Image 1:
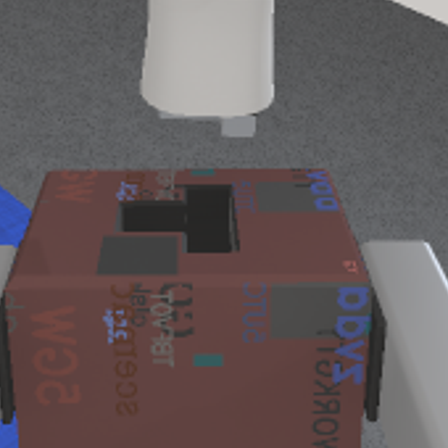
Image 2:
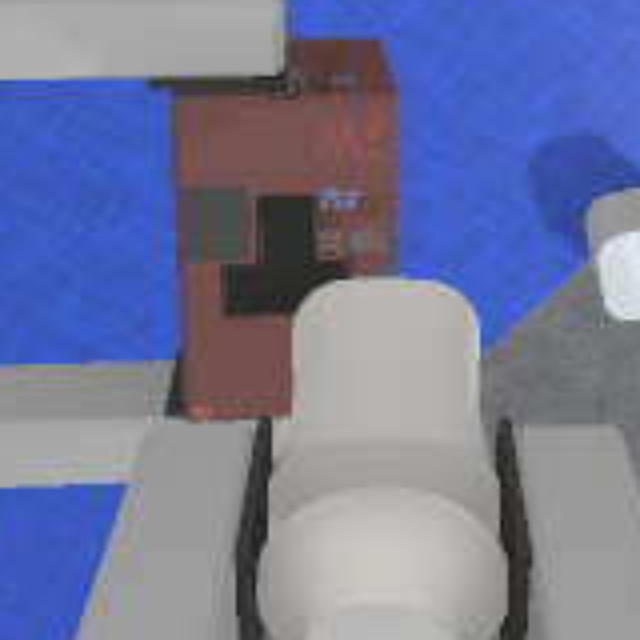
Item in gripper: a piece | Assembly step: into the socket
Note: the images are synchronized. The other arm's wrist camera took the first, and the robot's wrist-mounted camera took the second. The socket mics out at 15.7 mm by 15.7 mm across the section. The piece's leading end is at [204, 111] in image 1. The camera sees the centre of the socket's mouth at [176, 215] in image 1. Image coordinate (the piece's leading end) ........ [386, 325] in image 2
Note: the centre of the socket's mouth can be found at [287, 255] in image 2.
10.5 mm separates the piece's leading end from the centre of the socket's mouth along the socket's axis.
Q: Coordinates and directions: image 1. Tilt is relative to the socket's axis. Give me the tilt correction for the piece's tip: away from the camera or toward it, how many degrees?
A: Toward the camera, 6.3°
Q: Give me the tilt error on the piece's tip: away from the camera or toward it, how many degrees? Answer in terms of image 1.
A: Away from the camera, 6.3°
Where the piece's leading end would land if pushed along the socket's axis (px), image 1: [204, 173]
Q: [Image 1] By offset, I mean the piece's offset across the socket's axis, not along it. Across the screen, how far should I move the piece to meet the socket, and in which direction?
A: 4.3 mm to the left
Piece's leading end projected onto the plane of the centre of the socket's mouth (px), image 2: [377, 283]
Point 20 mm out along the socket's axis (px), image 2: [290, 339]
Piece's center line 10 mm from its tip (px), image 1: [207, 52]
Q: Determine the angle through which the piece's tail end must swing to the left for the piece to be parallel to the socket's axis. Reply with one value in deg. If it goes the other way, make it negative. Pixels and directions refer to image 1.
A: 2.4
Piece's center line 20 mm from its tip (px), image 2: [384, 434]
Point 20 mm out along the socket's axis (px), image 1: [174, 83]
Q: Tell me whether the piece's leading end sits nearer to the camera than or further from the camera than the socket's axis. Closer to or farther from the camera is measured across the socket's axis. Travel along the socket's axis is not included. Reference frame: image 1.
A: Further
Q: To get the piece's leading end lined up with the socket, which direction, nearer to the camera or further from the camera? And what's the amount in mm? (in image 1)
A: 11.5 mm nearer
